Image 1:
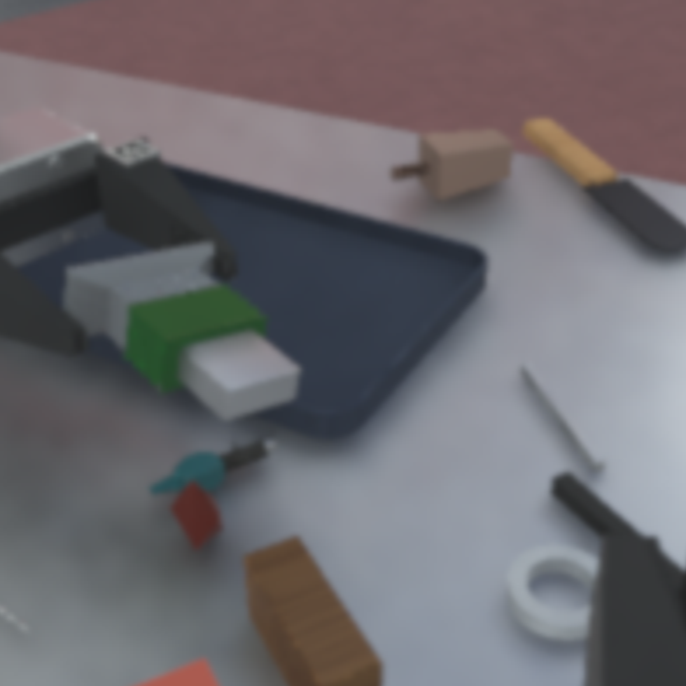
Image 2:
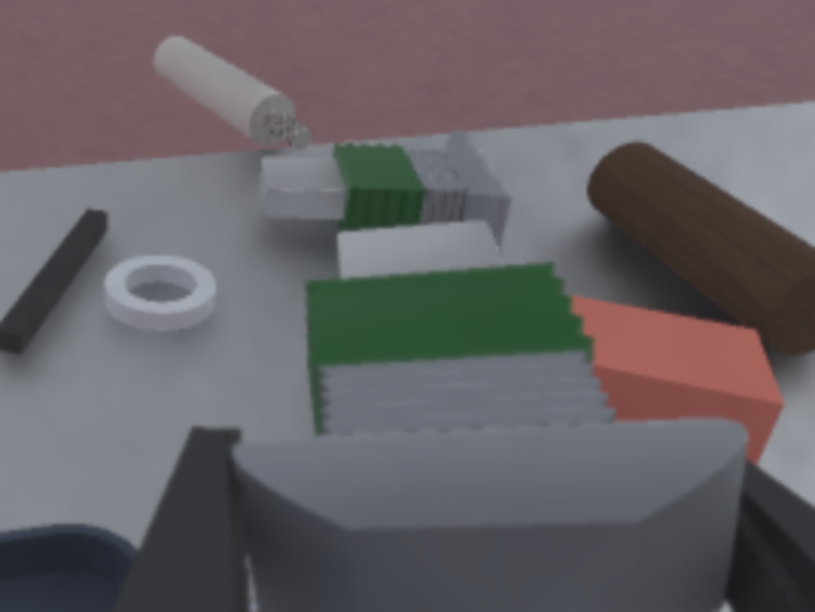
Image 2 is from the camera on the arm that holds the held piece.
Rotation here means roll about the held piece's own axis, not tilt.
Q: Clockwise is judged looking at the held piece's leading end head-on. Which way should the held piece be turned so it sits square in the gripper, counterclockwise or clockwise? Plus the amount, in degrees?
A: Counterclockwise, 11 degrees
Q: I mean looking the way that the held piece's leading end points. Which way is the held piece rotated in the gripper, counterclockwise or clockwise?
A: Counterclockwise
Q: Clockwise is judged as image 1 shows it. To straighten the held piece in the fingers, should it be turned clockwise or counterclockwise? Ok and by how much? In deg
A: Counterclockwise, 11 degrees
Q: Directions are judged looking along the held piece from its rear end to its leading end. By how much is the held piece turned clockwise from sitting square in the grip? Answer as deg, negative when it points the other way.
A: -11
